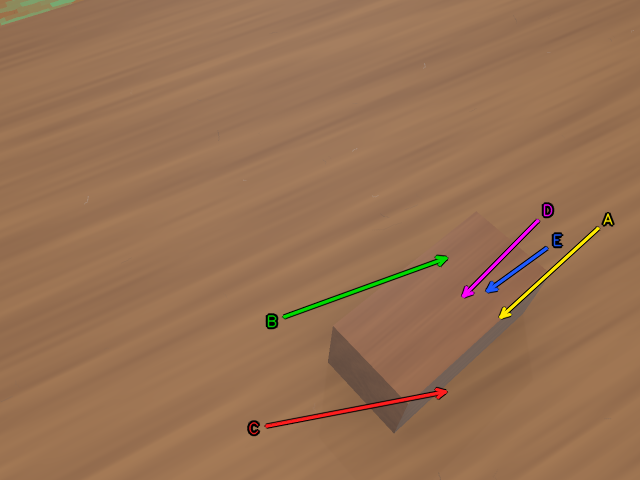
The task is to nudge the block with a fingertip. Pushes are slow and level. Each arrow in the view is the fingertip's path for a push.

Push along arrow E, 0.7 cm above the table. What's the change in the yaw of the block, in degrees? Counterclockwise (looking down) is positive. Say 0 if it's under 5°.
0
